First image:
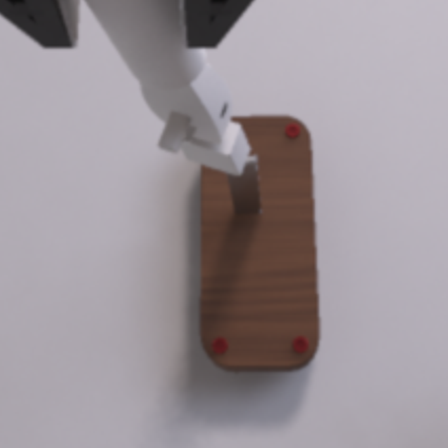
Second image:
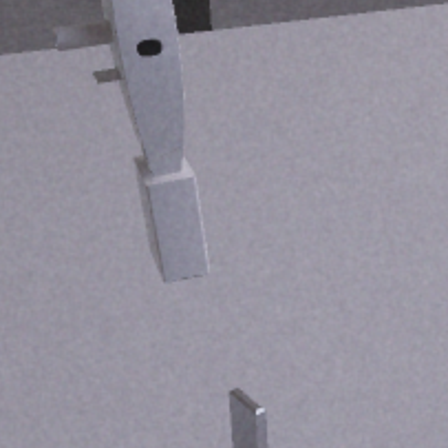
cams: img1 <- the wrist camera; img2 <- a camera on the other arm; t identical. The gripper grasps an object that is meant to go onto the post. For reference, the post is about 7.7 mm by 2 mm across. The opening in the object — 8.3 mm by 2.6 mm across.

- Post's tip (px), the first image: (240, 159)
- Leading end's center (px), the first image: (218, 154)
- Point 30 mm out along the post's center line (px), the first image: (233, 114)
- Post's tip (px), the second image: (246, 398)
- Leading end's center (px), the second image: (179, 261)
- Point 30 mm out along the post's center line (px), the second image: (236, 234)
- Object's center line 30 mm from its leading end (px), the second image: (143, 48)
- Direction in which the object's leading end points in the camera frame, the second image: [0.09, 0.86, 0.49]
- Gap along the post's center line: 27 mm
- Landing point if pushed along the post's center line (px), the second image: (194, 407)
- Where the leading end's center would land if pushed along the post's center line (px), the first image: (226, 190)
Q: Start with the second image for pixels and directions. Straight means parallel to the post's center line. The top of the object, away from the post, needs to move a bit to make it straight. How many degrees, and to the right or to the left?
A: 3° to the right
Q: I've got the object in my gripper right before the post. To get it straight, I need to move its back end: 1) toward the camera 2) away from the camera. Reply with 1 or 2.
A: 1
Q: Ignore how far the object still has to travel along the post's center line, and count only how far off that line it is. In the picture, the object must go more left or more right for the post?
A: More right
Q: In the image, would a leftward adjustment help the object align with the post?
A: No
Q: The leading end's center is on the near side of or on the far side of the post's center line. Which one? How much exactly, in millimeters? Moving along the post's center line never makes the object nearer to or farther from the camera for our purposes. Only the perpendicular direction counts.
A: Near side, 1 mm
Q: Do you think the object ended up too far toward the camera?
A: Yes
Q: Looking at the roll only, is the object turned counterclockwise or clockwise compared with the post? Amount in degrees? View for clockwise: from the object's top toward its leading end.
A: Clockwise, 21°
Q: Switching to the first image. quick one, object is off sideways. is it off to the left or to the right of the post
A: to the left
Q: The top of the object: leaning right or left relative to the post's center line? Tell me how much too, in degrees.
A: Left, 6°
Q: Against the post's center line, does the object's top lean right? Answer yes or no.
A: No
